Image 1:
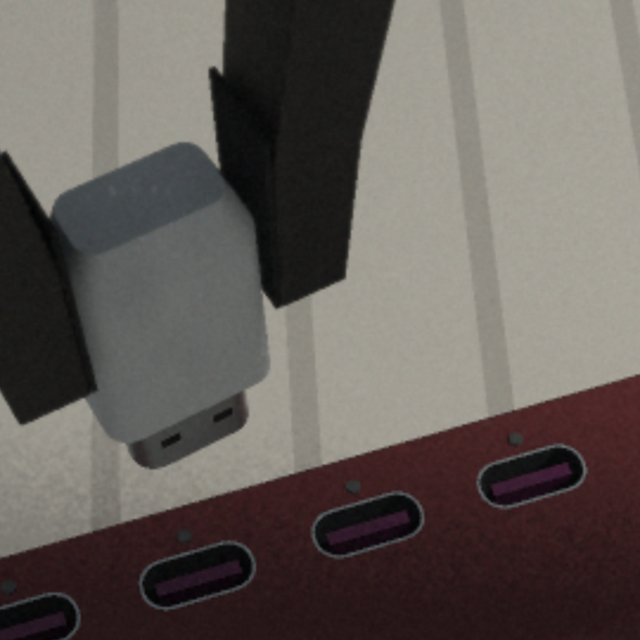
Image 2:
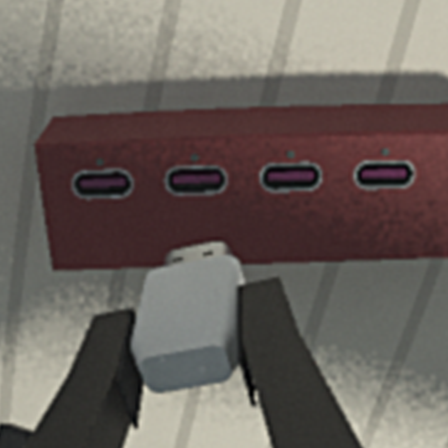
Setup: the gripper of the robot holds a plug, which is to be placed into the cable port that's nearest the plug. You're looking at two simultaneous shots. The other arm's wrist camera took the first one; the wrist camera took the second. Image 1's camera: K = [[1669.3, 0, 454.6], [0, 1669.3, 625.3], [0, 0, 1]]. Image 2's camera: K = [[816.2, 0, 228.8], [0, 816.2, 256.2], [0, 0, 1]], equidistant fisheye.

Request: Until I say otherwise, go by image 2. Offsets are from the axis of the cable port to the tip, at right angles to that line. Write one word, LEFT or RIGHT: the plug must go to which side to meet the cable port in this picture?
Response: LEFT
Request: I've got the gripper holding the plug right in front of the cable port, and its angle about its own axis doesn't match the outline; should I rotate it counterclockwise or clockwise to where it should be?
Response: Rotate it 11.3° clockwise.
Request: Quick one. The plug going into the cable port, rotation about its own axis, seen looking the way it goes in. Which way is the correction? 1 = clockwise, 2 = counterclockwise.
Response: 1
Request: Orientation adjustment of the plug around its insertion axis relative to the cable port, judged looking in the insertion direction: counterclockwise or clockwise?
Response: clockwise
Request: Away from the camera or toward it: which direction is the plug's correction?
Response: Toward the camera.
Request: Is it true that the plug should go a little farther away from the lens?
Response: No
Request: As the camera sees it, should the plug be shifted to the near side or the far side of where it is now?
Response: the near side
